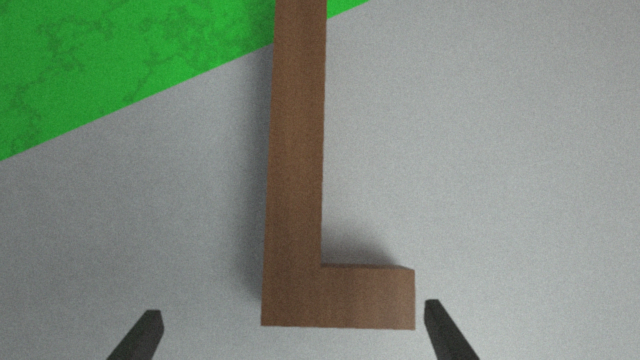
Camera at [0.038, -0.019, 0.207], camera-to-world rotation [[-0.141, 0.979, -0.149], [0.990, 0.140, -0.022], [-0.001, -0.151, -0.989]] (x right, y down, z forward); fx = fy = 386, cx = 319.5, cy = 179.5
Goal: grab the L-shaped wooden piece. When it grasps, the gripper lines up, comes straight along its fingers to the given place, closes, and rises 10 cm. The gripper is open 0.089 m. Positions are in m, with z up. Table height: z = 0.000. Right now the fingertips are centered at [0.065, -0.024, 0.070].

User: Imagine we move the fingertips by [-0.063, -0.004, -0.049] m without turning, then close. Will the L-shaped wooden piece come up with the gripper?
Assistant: Yes
